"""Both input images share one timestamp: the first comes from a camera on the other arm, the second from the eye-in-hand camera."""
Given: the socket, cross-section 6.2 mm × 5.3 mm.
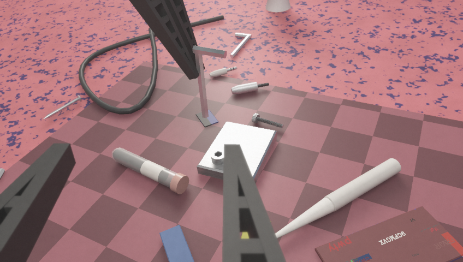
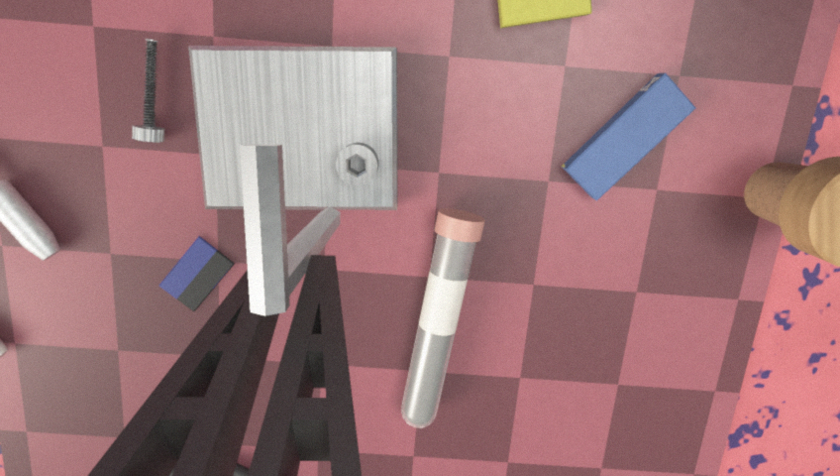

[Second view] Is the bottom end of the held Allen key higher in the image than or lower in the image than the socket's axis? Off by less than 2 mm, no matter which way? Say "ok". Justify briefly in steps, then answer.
Tip at [330, 217], socket at [356, 165]
Gap along the axis ≈ 36.9 mm
Pushed straight in, it lands at [348, 190]
Its miss has a component of 25.1 px down in the image
Scale that way ≈ 3.15 px/mm
Offset = 25.1 / 3.15 = 8.0 mm
So: Lower

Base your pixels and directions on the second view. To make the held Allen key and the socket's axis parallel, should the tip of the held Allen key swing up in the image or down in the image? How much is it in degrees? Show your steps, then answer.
Tip at [330, 217]
50 mm back along its center line: [284, 272]
If it were straight, that would be at [283, 288]
The difference has a component of 16.3 px up in the image
At about 5.82 px/mm, that's 16.3 / 5.82 = 2.8 mm
Its back end leans asin(2.8 / 50) = 3° that way, so its tip points down in the image
So: 3° up

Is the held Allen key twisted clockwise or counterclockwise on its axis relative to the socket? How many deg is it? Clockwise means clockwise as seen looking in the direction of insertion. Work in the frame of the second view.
0°
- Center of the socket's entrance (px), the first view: [218, 153]
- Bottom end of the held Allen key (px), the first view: [205, 116]
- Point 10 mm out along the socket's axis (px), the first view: [216, 145]
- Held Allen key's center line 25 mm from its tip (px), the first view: [202, 90]
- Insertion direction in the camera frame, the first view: [0.09, 0.76, 0.64]
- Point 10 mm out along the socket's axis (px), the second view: [353, 170]
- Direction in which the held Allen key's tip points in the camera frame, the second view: [-0.01, -0.21, 0.98]
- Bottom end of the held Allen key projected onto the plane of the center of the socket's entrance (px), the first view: [211, 149]

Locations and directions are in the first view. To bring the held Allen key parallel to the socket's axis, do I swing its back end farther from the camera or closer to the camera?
Farther

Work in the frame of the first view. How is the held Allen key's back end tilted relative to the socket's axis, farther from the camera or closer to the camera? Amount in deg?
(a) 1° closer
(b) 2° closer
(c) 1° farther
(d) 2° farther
b
